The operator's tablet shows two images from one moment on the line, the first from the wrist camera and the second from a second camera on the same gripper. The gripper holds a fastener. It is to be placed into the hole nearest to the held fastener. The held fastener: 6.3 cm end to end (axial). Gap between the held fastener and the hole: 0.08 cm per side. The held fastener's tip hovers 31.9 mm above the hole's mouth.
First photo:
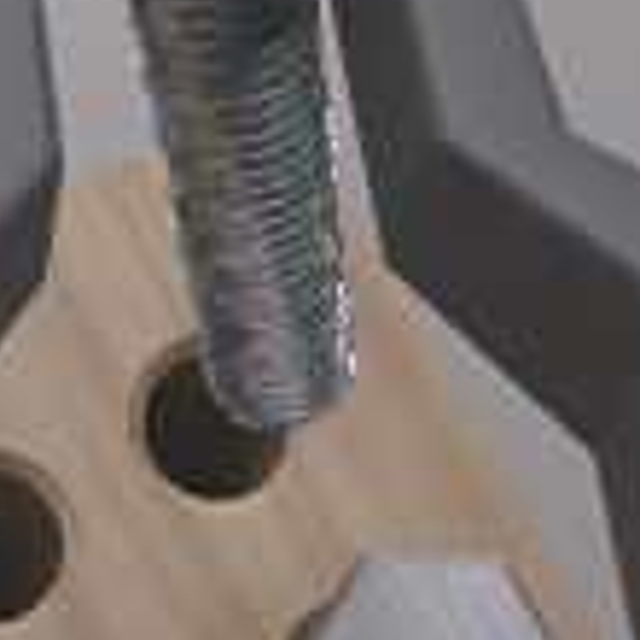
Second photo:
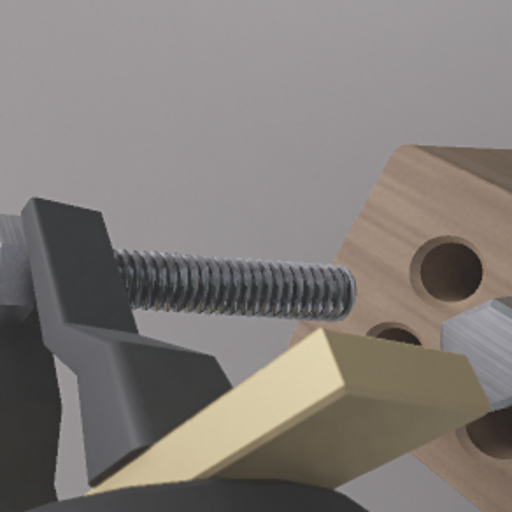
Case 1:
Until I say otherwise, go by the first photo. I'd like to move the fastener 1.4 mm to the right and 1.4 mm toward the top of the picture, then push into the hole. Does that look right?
No. Swing the fastener's back end 14° to the right and 16° toward the bottom of the picture, pivoting on its tip. Then make that move, and slide it straight in.

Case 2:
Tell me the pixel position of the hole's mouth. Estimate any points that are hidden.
[219, 423]

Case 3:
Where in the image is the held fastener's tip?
[280, 366]

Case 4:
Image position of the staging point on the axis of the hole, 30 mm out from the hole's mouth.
[294, 350]

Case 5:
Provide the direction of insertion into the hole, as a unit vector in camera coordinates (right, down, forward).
[-0.05, 0.31, 0.95]

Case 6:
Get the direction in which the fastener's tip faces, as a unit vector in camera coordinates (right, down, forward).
[0.19, 0.55, 0.81]

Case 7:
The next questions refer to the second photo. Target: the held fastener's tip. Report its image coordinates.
[339, 293]

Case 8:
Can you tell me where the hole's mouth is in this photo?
[446, 272]

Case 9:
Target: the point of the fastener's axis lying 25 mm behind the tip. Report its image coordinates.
[203, 284]

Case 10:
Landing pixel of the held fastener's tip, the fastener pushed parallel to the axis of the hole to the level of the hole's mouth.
[443, 282]

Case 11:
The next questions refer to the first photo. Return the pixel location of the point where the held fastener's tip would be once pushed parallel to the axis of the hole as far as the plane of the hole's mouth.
[201, 441]

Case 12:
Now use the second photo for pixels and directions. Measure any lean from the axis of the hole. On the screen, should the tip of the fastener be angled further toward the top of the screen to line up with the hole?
Yes

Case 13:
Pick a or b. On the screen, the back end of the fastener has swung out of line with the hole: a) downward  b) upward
b
